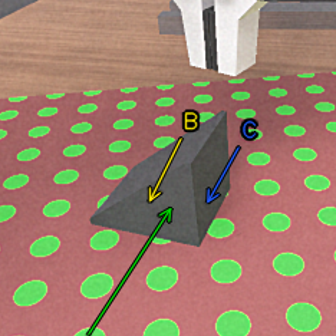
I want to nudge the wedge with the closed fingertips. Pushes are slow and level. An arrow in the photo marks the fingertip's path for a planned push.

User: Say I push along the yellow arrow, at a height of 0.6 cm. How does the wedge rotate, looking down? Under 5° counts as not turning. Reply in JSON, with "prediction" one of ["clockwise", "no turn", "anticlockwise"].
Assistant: {"prediction": "anticlockwise"}
